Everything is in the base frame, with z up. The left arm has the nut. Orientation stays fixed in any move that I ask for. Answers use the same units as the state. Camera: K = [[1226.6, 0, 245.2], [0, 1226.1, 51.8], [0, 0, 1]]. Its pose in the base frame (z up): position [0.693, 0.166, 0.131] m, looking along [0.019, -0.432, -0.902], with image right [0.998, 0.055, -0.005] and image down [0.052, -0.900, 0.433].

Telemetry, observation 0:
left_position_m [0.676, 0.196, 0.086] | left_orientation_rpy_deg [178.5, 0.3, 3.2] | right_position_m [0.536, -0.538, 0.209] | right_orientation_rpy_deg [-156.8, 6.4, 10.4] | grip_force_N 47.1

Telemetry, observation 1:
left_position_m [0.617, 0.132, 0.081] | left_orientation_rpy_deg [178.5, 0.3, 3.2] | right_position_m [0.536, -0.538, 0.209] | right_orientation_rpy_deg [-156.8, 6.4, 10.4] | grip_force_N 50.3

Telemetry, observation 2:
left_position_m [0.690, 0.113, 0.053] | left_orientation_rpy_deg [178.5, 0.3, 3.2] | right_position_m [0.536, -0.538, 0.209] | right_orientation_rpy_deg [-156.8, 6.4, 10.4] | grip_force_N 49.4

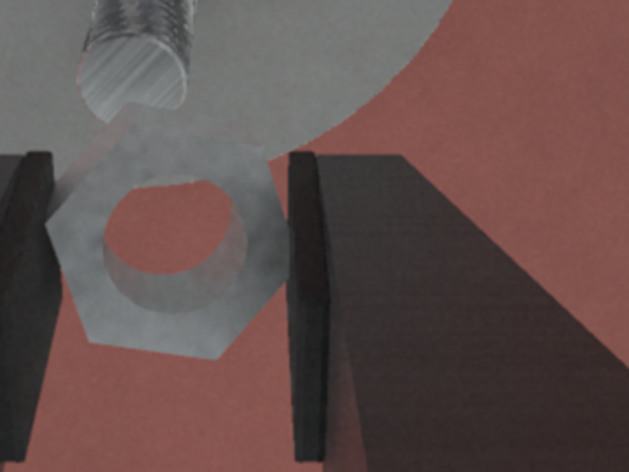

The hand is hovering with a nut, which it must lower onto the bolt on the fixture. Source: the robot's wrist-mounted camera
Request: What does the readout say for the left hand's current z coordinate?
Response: 0.053 m
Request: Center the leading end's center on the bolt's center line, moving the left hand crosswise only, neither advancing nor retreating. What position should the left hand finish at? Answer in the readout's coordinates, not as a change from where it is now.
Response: [0.686, 0.116, 0.053]
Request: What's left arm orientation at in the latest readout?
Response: [178.5, 0.3, 3.2]
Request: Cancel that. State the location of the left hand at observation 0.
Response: [0.676, 0.196, 0.086]
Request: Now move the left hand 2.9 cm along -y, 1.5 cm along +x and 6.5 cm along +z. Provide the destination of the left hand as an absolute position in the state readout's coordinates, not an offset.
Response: [0.705, 0.084, 0.118]
